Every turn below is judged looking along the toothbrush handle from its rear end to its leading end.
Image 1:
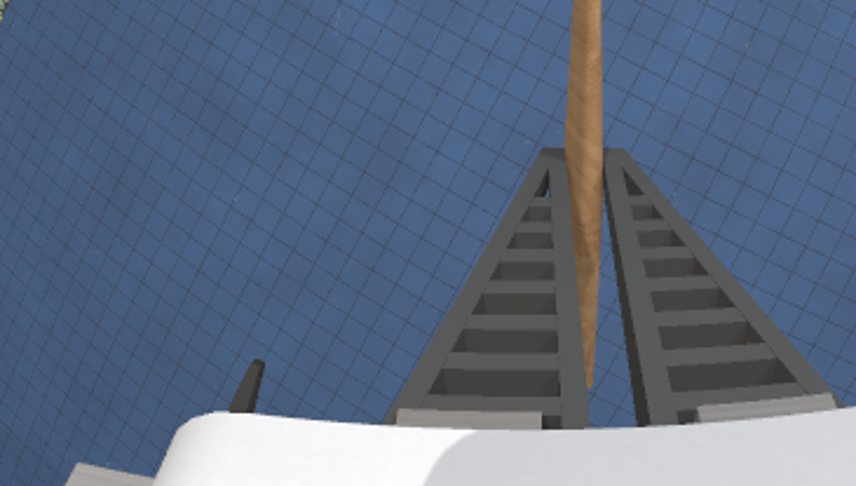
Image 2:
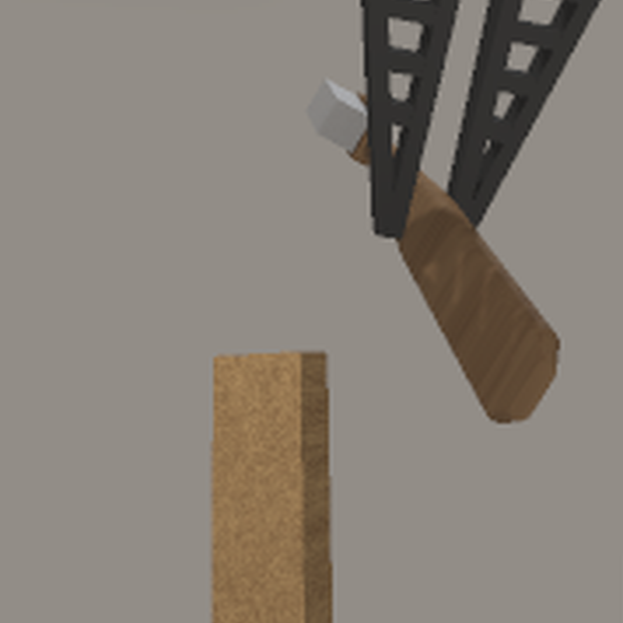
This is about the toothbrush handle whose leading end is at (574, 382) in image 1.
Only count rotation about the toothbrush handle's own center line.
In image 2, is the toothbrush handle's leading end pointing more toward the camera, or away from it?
toward
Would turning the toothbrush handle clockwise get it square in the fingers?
yes
